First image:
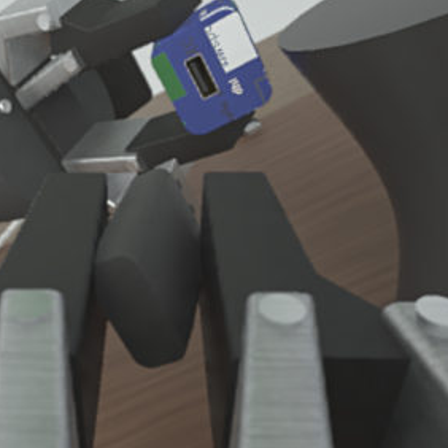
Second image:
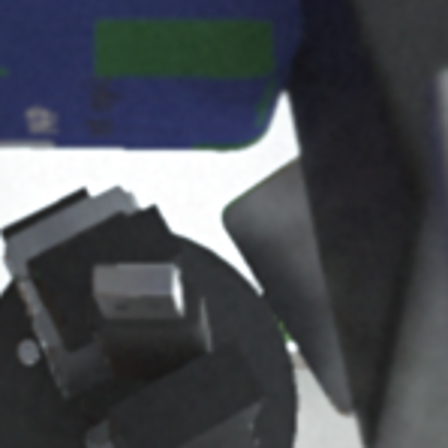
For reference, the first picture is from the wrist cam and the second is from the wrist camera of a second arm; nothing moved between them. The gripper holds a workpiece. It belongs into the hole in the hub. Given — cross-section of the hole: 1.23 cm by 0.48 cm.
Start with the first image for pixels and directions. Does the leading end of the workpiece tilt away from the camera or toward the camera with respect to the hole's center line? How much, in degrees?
away, 5.5 degrees
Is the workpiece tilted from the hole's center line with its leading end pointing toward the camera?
no
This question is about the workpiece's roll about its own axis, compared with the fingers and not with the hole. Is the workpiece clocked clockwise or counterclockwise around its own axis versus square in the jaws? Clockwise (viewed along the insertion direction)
counterclockwise
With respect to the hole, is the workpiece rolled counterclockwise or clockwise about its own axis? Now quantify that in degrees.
counterclockwise, 0.2 degrees
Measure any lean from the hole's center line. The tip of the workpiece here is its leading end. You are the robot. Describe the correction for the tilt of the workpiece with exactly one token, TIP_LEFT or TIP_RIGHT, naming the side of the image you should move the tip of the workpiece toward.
TIP_LEFT
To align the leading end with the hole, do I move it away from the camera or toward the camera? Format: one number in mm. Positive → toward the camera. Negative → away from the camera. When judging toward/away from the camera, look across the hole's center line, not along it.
0
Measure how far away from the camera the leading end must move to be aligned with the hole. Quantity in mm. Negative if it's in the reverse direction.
0
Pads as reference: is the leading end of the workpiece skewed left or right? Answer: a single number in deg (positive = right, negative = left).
9.6
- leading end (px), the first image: (179, 189)
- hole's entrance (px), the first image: (201, 76)
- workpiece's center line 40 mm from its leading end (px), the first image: (139, 305)
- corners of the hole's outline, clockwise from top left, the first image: (184, 62), (199, 53), (218, 91), (203, 98)
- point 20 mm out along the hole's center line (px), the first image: (202, 100)
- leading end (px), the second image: (133, 279)
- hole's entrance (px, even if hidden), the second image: (124, 43)
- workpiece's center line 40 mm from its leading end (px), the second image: (160, 353)
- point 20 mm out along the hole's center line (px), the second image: (122, 123)
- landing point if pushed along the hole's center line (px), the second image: (146, 90)
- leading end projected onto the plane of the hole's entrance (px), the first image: (183, 78)
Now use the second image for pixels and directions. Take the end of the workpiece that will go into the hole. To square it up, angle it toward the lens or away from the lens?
Toward the lens
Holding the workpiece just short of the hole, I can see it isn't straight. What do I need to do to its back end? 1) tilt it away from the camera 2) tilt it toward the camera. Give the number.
1
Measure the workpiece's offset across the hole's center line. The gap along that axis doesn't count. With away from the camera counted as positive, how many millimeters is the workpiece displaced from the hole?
-5 mm
